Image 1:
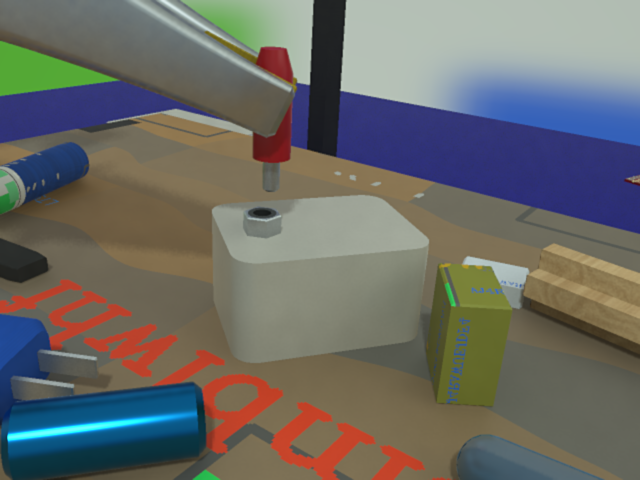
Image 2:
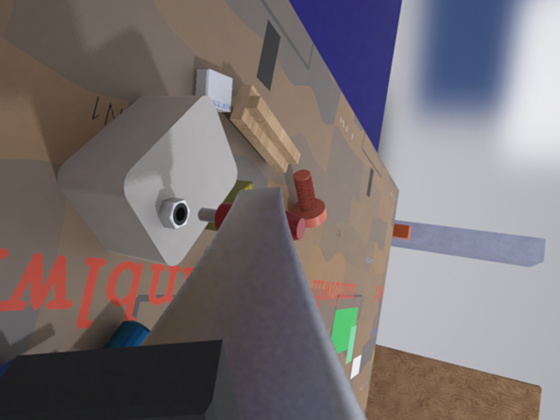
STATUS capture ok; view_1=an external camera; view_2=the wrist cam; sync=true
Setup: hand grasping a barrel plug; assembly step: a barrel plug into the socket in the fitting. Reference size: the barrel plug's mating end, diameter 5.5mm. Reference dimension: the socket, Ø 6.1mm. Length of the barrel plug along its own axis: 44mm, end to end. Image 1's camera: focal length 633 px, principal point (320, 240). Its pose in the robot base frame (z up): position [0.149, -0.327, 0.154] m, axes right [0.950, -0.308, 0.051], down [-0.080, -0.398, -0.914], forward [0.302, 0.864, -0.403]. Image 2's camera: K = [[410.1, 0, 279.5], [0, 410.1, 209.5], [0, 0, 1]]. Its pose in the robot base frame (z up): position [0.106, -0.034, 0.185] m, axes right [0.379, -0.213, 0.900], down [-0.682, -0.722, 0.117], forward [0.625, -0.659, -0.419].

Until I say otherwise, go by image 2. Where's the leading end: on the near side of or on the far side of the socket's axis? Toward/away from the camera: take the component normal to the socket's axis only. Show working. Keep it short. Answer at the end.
Image 2: leading end at (200, 214), socket at (180, 214)
Image 1: leading end at (270, 190), socket at (262, 212)
Let g be the gap along the axis, d the offset away from image 2's camera, and s the offset downward in image 2
s ≈ -1.3 mm
In image 2 it looks 7.8 mm out along the axis: 0.79 g + 0.62 d = 7.8
In image 1 it looks 7.4 mm out along the axis: 0.93 g - 0.21 d - 0.3 s = 7.4
Solving: g = 8.1 mm, d = 2.3 mm
Answer: Far side
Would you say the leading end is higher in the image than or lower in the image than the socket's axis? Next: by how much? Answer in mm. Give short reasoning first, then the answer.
Leading end at (200, 214), socket at (180, 214)
Gap along the axis ≈ 8.1 mm
Pushed straight in, it lands at (184, 211)
Its miss has a component of 3.0 px toward the top of the picture
Scale that way ≈ 2.43 px/mm
Offset = 3.0 / 2.43 = 1.2 mm
Answer: Higher, 1.2 mm
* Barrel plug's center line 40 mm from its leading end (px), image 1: (273, 63)
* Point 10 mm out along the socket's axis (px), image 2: (200, 217)
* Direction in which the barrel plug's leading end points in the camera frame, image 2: [-0.90, -0.12, 0.42]
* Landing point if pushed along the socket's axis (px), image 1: (270, 213)
